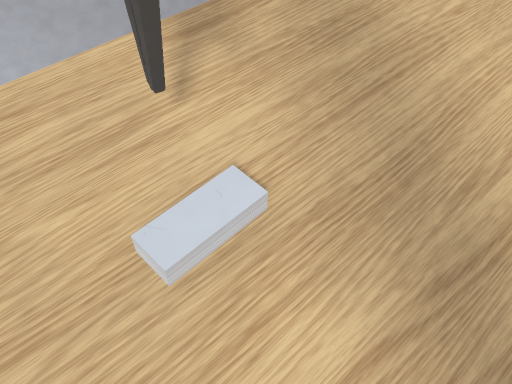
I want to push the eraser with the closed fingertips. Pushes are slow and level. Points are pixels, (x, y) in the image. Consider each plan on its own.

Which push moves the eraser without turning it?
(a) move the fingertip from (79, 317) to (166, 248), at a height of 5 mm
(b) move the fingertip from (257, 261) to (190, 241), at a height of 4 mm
(a)

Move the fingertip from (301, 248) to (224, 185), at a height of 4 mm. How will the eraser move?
It slides, and turns counterclockwise by about 40° (seen from above).

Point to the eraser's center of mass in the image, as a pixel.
(203, 221)

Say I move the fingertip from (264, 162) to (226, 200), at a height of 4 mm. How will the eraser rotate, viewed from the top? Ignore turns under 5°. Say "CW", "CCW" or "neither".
neither

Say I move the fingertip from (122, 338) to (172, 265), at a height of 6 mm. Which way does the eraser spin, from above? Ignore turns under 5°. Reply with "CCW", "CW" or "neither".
neither

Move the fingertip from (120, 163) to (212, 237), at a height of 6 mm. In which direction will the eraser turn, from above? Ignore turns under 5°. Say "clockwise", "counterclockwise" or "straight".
counterclockwise

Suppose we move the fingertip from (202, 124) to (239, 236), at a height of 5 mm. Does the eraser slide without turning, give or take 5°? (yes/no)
no

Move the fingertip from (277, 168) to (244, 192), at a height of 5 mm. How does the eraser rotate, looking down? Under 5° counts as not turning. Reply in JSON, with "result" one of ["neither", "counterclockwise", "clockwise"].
{"result": "neither"}

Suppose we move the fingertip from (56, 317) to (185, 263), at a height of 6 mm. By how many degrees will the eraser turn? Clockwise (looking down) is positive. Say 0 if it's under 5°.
-10

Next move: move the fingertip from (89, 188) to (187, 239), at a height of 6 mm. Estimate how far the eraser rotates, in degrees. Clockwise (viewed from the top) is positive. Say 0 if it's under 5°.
-30

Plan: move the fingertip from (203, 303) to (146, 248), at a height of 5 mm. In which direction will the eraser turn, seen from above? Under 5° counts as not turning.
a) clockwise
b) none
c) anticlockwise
a

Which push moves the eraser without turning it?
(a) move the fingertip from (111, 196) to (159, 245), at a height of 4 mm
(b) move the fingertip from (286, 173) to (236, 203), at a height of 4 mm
(b)
